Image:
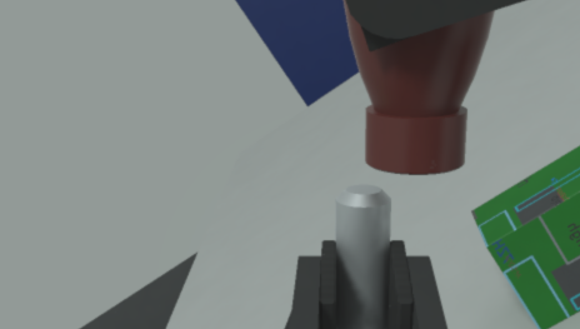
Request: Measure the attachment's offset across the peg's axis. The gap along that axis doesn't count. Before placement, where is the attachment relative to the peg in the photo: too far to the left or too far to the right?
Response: It's too far to the right.
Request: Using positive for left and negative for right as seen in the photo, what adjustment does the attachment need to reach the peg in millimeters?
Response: +8.4 mm
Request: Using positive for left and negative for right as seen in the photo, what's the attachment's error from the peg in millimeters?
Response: -8.4 mm
